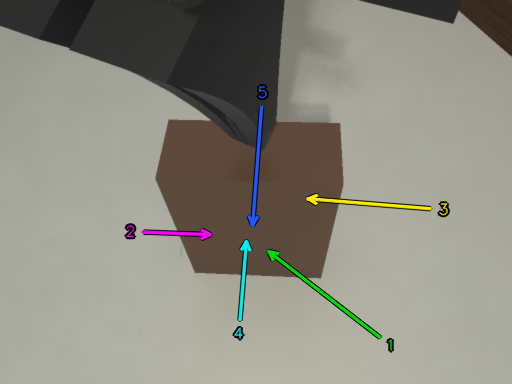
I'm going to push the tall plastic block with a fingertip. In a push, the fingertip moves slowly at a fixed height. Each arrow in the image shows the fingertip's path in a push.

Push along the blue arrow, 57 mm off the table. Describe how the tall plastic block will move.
It starts to tip over.

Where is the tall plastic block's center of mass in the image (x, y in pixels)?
[255, 210]
